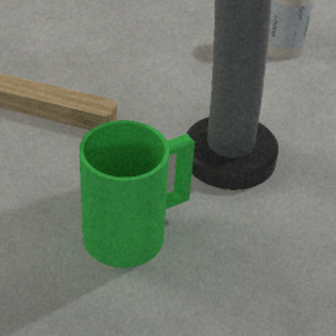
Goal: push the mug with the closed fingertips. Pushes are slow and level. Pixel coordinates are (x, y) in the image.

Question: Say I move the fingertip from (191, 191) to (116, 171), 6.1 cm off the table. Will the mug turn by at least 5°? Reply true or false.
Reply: true
